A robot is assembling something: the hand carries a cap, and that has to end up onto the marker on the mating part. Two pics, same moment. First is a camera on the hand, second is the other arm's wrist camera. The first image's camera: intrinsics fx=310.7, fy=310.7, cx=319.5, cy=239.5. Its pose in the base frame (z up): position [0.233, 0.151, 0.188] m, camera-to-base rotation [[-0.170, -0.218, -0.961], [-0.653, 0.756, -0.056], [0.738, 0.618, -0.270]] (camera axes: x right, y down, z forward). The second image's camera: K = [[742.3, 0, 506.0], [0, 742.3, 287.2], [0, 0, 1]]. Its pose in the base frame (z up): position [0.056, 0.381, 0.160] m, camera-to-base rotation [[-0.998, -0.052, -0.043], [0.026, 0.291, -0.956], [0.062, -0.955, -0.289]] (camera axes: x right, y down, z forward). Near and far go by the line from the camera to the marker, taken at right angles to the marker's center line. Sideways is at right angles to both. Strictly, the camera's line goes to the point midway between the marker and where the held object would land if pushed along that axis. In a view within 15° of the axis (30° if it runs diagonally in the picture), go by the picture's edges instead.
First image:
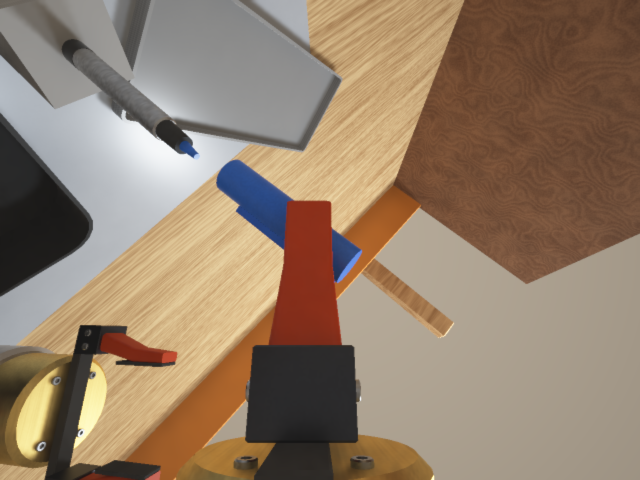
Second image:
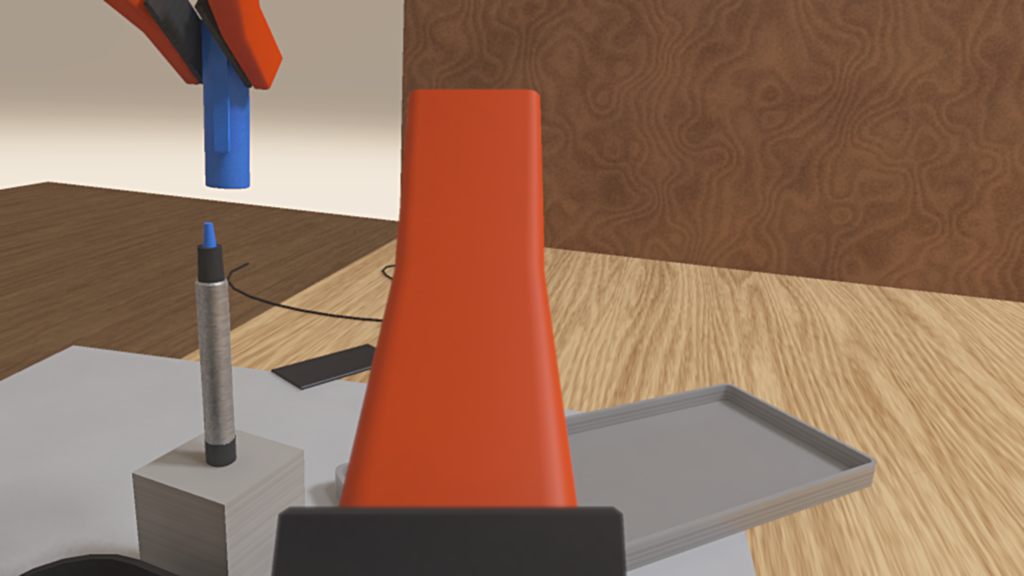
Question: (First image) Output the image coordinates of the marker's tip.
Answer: (196, 156)
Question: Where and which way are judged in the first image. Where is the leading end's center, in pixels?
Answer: (230, 175)
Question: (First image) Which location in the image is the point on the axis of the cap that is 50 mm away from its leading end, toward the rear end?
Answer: (336, 256)
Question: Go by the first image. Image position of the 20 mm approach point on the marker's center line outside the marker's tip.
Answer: (233, 188)
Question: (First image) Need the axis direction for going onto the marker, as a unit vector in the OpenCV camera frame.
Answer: [-0.74, -0.62, 0.27]
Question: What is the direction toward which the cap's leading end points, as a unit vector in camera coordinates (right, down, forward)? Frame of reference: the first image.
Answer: [-0.77, -0.59, 0.25]
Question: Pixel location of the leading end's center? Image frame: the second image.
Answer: (227, 186)
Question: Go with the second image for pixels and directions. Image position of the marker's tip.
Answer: (208, 223)
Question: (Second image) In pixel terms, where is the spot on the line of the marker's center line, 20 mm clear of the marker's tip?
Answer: (204, 158)
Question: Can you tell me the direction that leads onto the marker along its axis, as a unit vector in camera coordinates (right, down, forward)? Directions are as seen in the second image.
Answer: [-0.06, 0.96, 0.29]
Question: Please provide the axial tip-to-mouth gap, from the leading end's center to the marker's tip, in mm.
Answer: 11 mm
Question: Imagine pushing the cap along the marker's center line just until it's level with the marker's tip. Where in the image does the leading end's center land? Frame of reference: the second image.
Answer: (229, 222)
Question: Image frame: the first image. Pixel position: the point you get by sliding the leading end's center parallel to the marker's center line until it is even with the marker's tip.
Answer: (210, 158)
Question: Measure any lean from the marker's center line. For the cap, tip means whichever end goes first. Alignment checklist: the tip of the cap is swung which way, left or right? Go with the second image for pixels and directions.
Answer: left
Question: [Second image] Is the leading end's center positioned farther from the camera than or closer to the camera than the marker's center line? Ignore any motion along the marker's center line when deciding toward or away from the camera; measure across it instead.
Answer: farther
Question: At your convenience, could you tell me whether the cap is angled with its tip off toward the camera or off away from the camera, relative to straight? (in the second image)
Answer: Toward
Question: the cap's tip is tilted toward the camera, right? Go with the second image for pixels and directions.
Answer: yes
